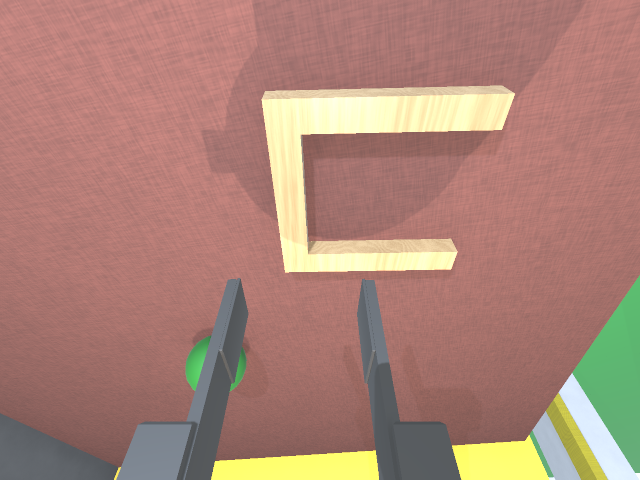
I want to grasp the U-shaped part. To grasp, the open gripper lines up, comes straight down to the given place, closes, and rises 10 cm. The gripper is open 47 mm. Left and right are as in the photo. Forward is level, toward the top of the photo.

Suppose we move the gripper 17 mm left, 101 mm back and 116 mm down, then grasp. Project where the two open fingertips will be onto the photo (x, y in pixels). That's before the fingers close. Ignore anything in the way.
(266, 267) and (319, 267)

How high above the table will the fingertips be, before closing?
5 mm

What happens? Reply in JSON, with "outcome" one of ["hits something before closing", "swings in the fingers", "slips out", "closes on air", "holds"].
{"outcome": "hits something before closing"}

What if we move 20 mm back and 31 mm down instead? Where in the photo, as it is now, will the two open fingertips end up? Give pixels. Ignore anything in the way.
(261, 275) and (350, 275)

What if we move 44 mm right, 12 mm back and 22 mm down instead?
(346, 277) and (441, 278)

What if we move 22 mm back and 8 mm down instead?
(255, 312) and (353, 313)

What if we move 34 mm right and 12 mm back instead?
(327, 313) and (435, 314)

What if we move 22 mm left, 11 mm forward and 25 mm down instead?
(201, 237) and (306, 237)

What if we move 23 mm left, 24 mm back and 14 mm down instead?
(211, 306) and (306, 306)

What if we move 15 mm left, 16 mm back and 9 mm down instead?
(221, 304) and (322, 304)
